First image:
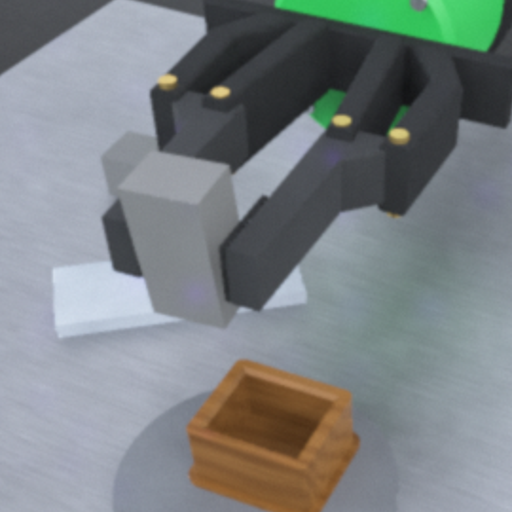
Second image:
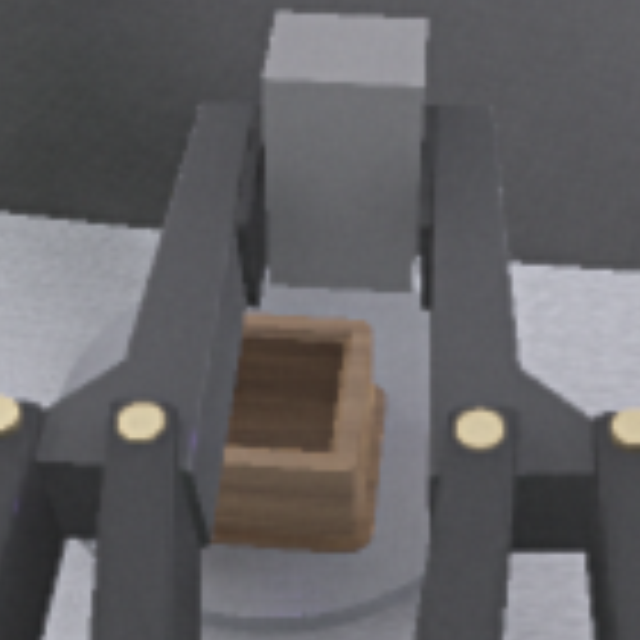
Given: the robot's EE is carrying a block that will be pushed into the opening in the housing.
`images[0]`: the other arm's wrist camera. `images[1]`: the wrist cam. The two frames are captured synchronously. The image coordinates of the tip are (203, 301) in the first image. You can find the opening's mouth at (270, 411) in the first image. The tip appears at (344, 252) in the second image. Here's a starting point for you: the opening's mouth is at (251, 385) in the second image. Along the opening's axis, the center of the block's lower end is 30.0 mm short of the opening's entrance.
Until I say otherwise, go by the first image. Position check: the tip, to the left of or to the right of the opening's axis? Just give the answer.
left

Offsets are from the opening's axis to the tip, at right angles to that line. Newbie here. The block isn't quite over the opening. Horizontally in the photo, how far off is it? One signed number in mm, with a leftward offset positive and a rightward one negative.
+12.3 mm

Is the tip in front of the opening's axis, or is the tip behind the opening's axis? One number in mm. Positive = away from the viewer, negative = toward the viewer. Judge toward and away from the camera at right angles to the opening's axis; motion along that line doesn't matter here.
9.1

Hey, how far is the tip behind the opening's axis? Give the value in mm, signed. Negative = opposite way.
9.1
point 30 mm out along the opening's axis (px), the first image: (259, 319)
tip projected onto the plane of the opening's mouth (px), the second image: (351, 395)
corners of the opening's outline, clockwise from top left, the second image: (181, 326), (345, 337), (330, 448), (153, 434)
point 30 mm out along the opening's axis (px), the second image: (234, 242)
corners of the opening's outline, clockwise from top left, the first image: (245, 370), (334, 398), (296, 455), (204, 425)
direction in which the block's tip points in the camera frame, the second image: [-0.06, 0.84, 0.54]

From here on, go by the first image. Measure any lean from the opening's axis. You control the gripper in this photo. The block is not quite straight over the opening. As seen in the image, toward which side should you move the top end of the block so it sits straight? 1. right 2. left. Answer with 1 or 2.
1
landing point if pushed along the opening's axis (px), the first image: (219, 393)
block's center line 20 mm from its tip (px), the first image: (186, 229)
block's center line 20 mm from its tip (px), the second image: (346, 134)

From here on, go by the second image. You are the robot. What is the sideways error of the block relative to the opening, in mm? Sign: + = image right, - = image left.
+14.9 mm

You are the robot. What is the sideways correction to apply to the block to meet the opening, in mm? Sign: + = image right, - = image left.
-14.9 mm
